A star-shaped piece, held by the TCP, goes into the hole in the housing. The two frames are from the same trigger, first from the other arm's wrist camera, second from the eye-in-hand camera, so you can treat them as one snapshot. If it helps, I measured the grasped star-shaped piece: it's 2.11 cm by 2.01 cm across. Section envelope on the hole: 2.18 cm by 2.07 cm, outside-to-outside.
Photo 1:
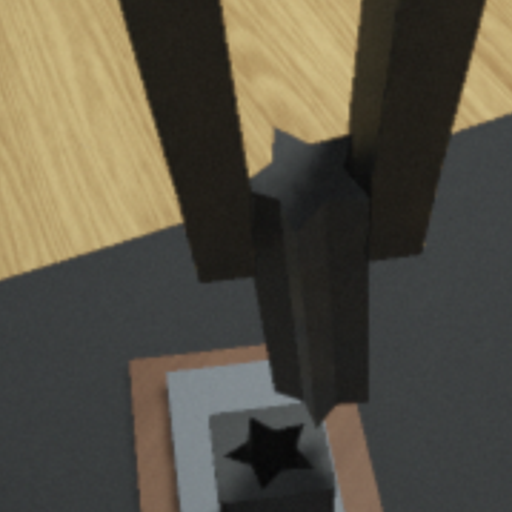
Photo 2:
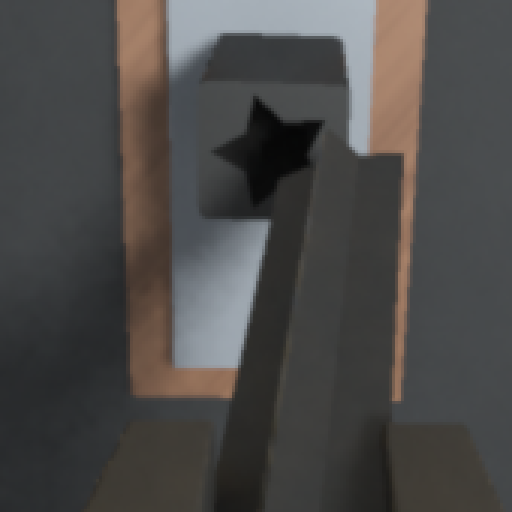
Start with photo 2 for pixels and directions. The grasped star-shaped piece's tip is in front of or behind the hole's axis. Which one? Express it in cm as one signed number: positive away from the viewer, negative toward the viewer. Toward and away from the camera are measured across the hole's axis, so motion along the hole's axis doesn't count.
-0.15
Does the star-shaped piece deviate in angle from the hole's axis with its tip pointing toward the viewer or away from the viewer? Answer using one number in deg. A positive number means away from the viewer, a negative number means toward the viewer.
-14
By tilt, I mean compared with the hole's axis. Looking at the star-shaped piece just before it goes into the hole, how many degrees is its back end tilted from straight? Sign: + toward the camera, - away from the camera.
-14°
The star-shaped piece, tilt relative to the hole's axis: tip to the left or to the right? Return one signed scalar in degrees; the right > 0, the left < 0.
5
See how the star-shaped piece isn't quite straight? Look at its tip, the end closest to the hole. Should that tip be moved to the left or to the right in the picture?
Left
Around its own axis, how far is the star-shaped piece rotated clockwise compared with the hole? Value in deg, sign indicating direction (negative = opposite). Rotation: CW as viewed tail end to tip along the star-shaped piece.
0
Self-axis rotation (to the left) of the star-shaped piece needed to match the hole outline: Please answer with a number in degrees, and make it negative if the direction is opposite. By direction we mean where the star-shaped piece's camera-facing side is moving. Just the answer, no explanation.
0
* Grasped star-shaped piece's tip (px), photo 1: [323, 383]
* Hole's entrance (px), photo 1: [270, 450]
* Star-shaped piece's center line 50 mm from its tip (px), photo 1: [314, 278]
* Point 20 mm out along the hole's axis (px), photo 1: [268, 400]
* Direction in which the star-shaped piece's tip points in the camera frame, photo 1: [0.09, 0.63, 0.77]
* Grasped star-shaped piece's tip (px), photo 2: [346, 183]
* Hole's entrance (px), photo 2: [273, 153]
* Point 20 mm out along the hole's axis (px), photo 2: [269, 188]
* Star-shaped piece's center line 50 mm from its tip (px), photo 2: [320, 391]
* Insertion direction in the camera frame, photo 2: [-0.05, -0.37, 0.93]
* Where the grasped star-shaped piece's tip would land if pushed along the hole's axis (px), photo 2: [343, 146]
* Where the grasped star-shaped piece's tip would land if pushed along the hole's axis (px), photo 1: [322, 437]
